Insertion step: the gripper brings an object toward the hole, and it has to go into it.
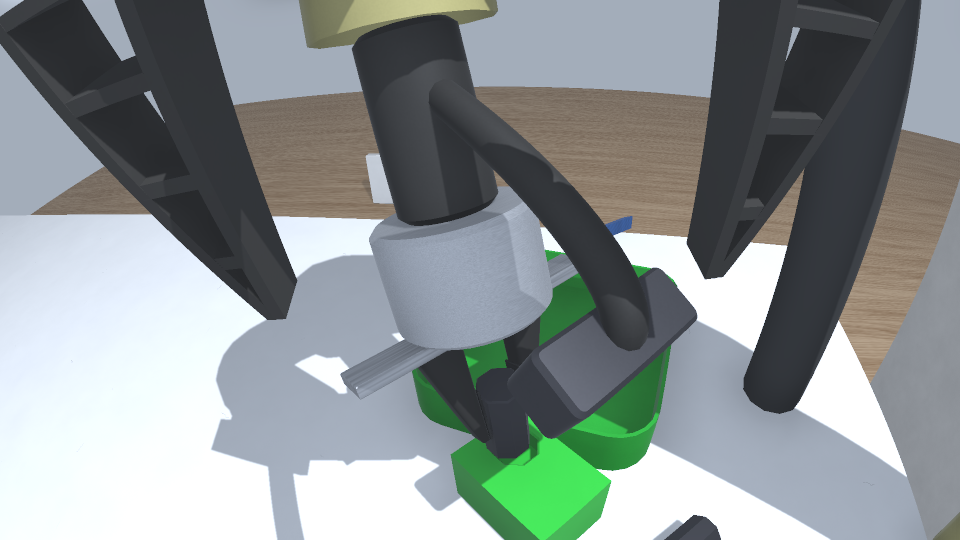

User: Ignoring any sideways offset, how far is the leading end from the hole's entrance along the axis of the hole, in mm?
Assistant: 3.0 mm

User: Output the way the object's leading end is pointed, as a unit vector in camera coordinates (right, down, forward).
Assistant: [0.13, 0.82, 0.56]

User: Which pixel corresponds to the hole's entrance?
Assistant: [515, 445]

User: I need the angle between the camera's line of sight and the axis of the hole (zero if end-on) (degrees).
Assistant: 36

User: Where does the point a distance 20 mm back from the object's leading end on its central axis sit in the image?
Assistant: [504, 419]

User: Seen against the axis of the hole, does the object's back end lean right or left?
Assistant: left

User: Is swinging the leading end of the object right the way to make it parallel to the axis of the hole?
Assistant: no

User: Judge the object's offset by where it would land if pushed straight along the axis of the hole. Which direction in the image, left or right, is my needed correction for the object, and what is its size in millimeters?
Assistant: Right, 3.8 mm

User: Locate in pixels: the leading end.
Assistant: [508, 441]

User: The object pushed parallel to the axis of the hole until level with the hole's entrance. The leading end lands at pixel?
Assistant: [508, 445]

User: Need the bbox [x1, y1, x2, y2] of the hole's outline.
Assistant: [493, 428, 537, 463]

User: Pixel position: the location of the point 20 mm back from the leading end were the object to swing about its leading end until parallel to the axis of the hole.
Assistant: [507, 419]
